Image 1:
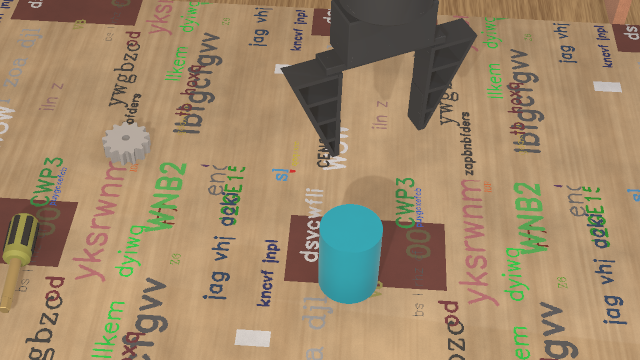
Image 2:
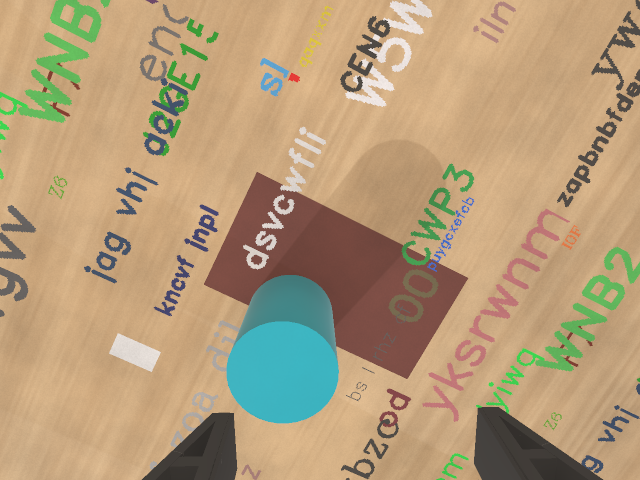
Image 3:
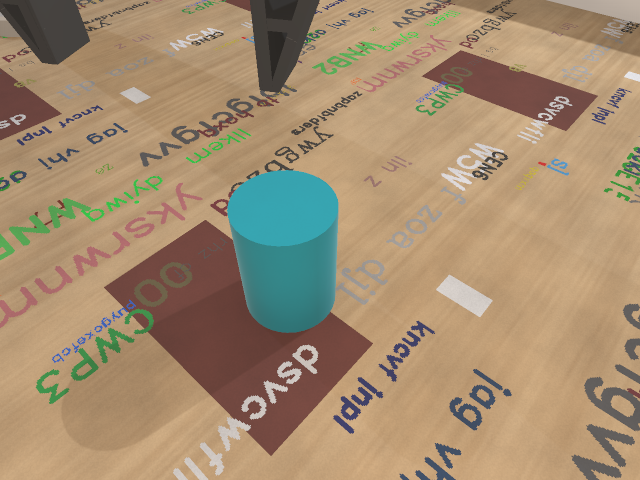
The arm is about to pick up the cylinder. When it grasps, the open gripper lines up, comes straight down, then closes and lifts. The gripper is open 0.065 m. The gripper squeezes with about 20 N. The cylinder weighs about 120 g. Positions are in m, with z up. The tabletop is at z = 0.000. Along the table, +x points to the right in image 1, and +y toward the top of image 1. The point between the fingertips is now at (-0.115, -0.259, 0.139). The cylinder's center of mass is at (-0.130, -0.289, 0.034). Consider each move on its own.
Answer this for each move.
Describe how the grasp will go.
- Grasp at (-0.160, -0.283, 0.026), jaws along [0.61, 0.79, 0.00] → It slips out as the fingers close.
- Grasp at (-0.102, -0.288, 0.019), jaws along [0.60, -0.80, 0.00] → A finger hits the cylinder on the way in.
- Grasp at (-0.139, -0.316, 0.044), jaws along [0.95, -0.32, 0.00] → It slips out as the fingers close.
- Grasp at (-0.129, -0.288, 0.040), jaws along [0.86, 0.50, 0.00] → It's held firmly, and lifts cleanly.
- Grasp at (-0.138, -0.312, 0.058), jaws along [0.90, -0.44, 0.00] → It slips out as the fingers close.
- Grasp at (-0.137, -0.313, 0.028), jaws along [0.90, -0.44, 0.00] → It slips out as the fingers close.
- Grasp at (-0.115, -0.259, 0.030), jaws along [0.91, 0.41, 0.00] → A finger hits the cylinder on the way in.
